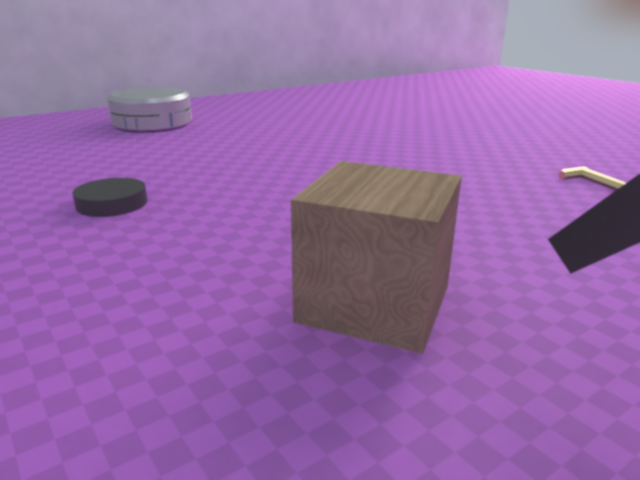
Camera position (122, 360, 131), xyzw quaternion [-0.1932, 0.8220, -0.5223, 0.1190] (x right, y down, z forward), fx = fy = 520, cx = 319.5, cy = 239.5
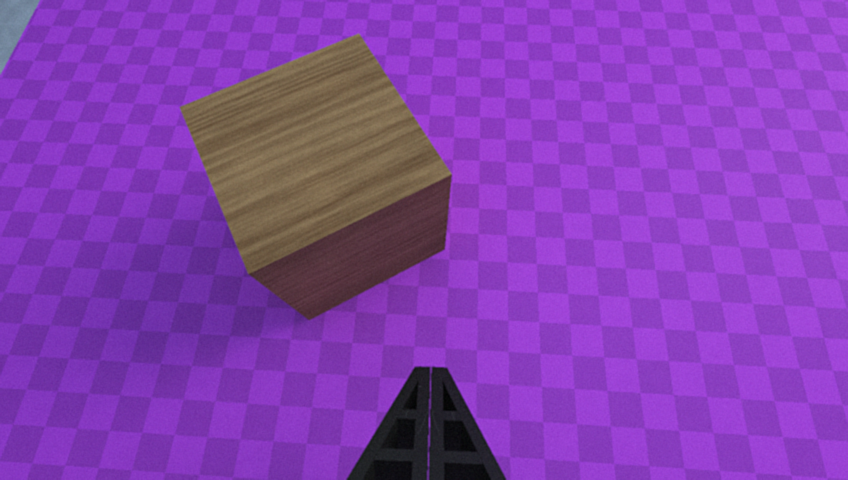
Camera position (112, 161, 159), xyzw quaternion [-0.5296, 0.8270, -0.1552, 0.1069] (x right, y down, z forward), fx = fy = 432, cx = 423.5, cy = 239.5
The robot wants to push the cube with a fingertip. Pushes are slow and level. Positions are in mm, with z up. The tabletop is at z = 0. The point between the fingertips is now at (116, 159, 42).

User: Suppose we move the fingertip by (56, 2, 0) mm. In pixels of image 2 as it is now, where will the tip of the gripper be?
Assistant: (345, 214)

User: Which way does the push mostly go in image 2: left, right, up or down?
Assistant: up

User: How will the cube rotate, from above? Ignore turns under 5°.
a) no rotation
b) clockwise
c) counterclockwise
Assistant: a

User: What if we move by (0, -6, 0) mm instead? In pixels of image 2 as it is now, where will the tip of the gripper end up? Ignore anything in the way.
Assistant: (452, 381)

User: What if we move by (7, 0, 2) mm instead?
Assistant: (418, 365)

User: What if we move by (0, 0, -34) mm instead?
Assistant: (430, 396)

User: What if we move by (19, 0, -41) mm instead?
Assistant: (408, 346)

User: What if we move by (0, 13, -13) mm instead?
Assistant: (388, 414)

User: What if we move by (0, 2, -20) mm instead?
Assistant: (425, 397)
